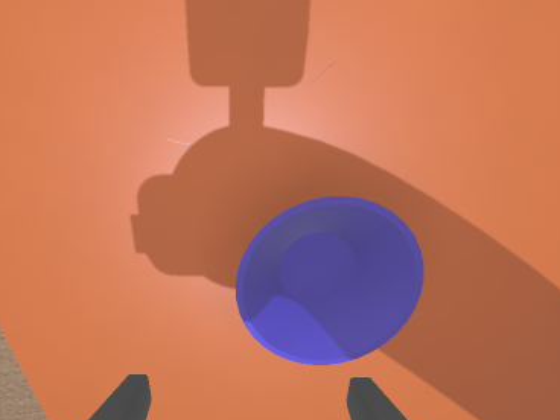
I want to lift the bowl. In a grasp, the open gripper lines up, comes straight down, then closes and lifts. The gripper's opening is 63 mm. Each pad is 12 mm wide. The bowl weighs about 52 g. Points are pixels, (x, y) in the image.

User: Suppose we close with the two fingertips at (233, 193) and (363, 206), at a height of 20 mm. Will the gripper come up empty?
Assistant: Yes
